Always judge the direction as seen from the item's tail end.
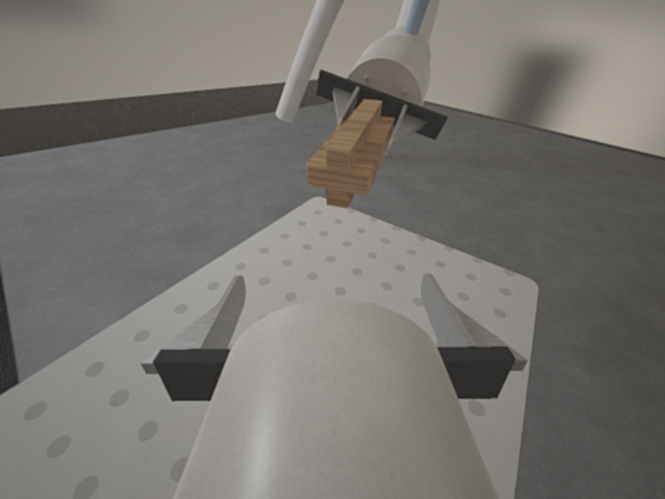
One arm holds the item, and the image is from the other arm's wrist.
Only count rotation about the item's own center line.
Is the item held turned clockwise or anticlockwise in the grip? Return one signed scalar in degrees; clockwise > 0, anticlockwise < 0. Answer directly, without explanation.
14

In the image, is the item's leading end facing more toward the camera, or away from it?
Toward

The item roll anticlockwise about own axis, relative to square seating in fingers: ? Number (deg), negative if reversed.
-14
